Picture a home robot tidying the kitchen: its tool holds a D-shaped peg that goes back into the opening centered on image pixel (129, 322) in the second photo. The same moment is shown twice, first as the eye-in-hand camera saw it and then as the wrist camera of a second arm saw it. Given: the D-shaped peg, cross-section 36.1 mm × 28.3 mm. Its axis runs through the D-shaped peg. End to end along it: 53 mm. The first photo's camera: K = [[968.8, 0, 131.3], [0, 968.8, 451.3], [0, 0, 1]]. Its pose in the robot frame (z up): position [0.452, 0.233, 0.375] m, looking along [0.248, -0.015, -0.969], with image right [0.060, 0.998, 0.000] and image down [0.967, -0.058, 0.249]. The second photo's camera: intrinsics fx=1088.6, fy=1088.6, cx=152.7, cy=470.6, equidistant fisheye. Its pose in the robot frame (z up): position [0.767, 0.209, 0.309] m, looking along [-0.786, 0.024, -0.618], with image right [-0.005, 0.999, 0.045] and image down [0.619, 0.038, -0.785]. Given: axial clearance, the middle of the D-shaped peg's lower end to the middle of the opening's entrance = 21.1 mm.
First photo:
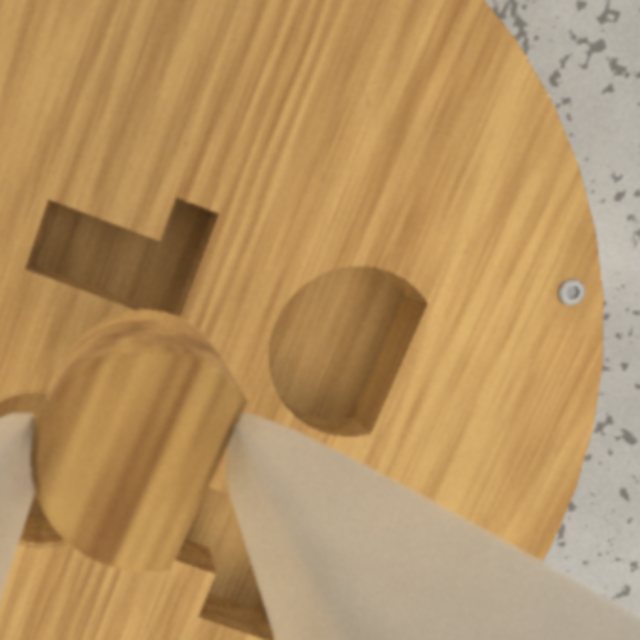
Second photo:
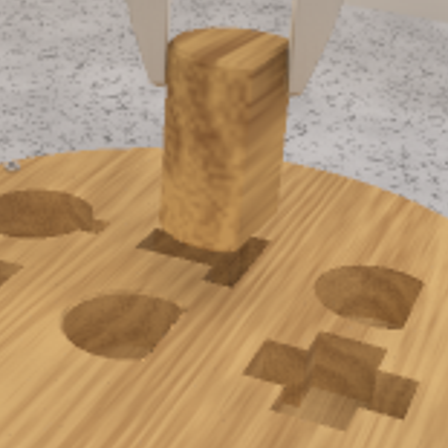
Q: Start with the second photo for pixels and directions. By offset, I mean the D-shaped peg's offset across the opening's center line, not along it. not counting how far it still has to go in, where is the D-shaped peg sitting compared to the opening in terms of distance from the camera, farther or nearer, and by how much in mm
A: farther, 21.1 mm
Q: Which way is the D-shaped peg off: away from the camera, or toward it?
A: away
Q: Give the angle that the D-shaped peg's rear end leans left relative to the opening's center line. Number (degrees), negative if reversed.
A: 0
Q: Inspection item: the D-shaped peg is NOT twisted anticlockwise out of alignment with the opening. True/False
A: True
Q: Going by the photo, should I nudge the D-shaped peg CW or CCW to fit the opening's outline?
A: Nudge it 3° CCW.
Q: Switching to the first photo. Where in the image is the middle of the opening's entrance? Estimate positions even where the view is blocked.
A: (39, 470)
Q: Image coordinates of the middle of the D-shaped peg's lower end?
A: (143, 397)
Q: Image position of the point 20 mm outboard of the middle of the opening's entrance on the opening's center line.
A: (30, 495)
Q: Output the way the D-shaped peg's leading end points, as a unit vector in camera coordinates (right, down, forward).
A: [0.00, -0.25, 0.97]
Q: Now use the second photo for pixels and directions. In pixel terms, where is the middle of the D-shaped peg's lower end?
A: (223, 225)
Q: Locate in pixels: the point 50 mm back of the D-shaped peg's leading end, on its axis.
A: (237, 54)
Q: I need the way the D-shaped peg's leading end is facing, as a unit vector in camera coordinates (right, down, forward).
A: [-0.04, 0.78, 0.62]
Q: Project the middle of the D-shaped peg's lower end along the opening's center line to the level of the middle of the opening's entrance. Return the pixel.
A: (217, 291)
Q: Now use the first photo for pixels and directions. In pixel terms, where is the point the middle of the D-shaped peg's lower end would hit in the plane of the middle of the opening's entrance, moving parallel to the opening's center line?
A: (142, 379)
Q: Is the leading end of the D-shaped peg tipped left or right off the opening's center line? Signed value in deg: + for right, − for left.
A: 0
